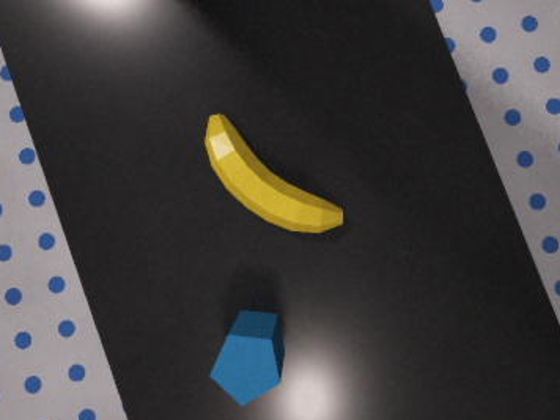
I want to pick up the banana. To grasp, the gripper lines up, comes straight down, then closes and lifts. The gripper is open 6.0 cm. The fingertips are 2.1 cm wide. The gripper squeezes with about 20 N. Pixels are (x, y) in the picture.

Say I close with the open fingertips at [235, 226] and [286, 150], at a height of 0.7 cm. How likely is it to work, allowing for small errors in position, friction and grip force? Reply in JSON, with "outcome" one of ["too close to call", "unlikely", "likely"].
{"outcome": "likely"}
